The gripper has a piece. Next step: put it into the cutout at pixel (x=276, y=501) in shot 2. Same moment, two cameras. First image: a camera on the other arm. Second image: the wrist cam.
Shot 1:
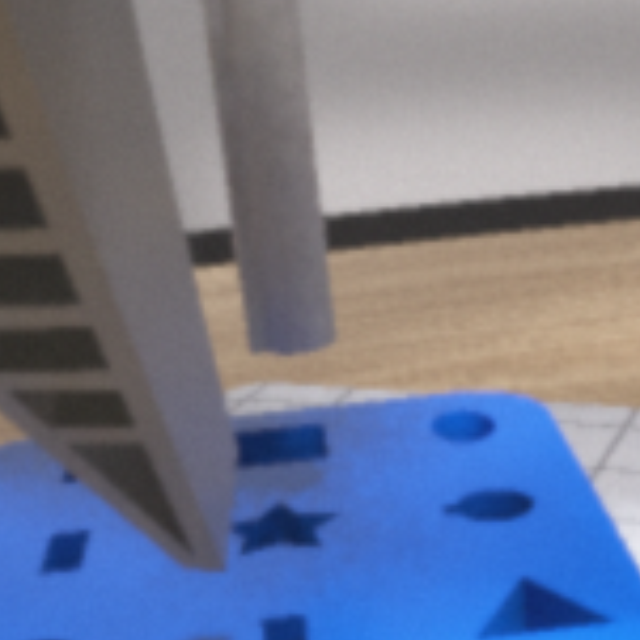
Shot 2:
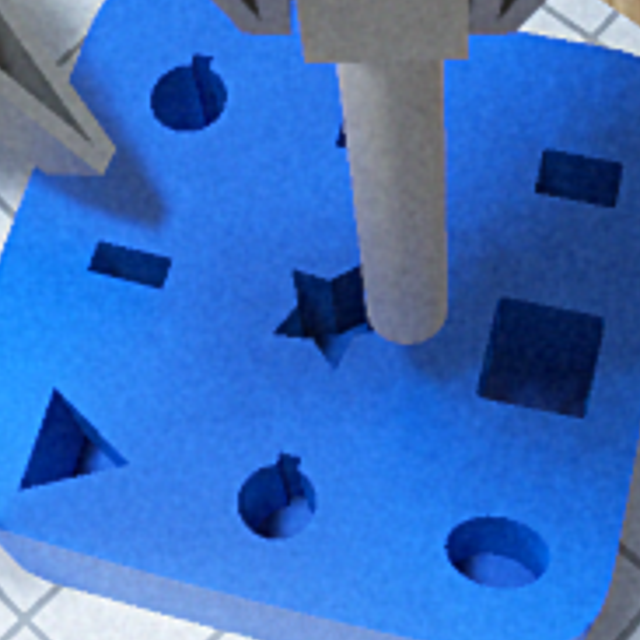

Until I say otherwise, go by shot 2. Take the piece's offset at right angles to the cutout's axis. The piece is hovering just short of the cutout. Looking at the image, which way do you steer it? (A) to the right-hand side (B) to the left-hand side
B
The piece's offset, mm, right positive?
18 mm
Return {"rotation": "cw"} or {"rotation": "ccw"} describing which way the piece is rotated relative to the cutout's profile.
{"rotation": "ccw"}
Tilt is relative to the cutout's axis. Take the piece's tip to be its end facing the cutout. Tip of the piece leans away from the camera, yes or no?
No
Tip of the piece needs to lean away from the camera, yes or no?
Yes
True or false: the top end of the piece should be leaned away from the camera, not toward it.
False
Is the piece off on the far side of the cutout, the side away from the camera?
Yes
